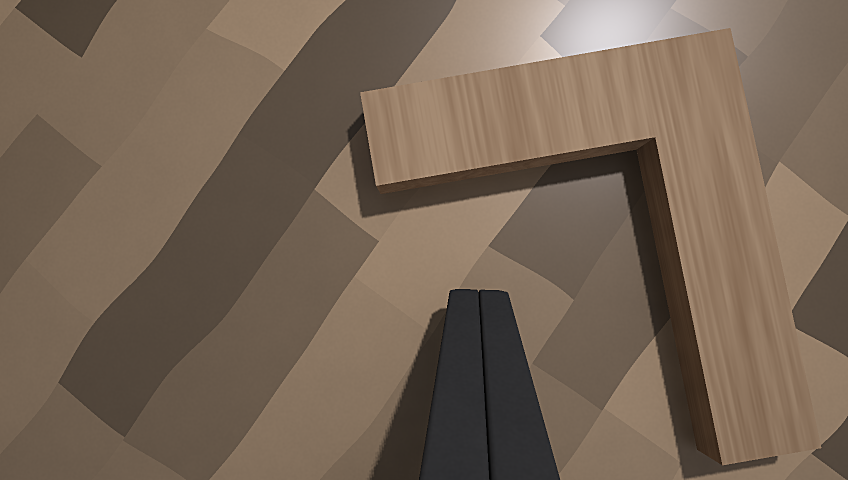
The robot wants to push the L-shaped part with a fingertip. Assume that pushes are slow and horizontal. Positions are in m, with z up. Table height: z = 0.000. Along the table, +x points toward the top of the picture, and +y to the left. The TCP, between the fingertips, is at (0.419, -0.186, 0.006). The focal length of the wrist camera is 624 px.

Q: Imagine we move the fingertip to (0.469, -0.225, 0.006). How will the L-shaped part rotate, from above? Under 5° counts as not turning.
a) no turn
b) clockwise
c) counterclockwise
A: b
